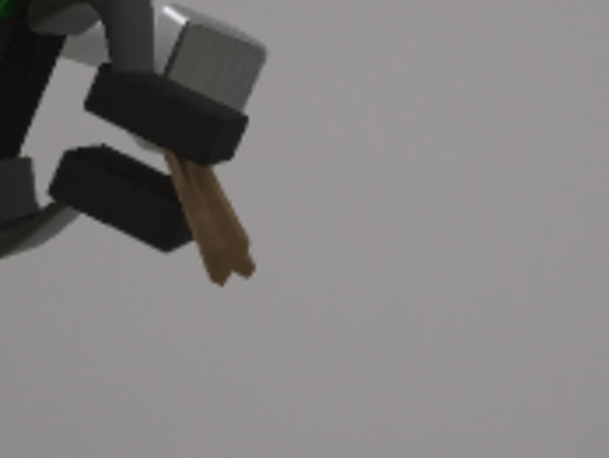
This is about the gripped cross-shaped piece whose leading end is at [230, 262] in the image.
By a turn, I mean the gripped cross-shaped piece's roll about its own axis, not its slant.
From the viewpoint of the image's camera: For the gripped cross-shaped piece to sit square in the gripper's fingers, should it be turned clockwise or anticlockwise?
anticlockwise
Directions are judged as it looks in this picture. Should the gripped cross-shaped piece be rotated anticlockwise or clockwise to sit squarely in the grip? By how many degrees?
anticlockwise, 10 deg
